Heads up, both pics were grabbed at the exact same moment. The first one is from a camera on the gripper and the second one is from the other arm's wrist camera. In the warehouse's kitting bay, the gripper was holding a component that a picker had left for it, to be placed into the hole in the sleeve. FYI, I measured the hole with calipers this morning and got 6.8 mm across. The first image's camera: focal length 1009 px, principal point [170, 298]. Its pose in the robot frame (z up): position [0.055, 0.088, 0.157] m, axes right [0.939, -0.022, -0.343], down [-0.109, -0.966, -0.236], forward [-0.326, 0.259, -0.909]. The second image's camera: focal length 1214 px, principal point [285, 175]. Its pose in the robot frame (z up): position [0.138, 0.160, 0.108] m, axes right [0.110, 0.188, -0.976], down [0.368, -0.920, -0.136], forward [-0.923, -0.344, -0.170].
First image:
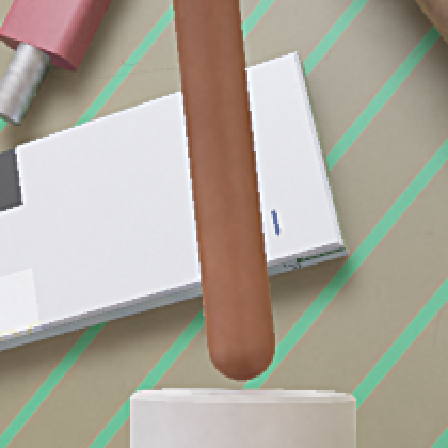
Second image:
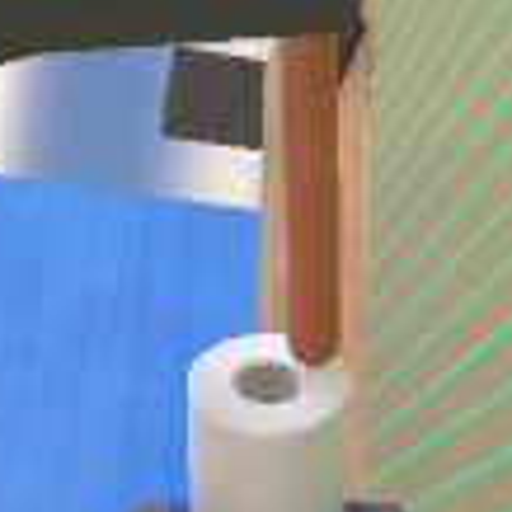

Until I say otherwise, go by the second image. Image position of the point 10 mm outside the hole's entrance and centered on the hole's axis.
[270, 293]
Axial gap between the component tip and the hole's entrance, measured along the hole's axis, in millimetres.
1 mm
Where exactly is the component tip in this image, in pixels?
[314, 363]
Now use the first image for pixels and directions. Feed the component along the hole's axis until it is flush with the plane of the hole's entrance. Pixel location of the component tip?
[245, 390]
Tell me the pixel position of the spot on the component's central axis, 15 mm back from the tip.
[225, 188]
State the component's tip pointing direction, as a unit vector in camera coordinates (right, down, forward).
[0.10, 0.99, -0.06]
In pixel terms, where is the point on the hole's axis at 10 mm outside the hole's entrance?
[242, 255]
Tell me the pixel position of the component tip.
[245, 380]
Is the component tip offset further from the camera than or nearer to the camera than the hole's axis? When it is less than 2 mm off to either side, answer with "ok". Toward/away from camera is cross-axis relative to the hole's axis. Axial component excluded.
further
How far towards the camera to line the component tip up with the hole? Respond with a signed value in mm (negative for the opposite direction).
5
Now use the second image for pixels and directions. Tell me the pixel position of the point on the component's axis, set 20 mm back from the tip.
[311, 176]
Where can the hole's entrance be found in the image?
[269, 379]
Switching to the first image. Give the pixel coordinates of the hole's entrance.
[242, 392]
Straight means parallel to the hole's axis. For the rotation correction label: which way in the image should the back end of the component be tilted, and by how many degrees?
Right, 6°
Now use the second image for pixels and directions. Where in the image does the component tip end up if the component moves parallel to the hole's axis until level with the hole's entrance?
[314, 370]
